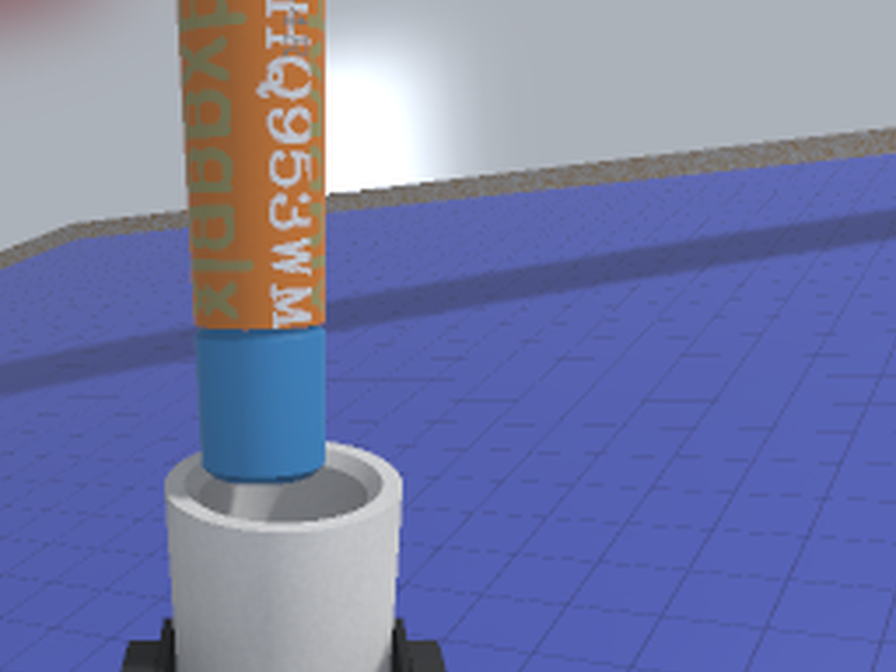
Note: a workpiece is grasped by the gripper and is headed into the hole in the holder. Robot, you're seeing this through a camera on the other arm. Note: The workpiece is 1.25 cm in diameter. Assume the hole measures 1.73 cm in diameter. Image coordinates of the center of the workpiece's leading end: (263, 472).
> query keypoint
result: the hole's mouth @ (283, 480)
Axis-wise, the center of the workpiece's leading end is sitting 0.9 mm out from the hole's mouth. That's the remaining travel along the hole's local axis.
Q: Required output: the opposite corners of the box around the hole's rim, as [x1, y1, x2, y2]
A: [198, 449, 368, 516]

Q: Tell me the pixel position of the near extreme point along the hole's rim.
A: (284, 516)

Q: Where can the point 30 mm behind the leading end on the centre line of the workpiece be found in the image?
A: (254, 134)

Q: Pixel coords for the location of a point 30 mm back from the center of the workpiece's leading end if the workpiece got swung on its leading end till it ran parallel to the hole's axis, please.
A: (260, 135)

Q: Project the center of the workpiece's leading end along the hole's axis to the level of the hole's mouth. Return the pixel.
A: (263, 481)

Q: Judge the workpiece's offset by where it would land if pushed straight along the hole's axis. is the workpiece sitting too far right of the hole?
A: no

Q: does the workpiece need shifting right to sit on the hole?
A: yes

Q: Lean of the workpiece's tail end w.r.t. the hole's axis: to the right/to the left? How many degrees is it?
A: Left, 1 degree

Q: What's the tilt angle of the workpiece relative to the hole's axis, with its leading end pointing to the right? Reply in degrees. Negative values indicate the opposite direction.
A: +1

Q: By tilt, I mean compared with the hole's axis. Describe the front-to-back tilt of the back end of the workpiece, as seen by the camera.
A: Leaning away from the camera

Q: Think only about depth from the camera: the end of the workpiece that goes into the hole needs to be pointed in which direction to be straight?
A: Away from the camera
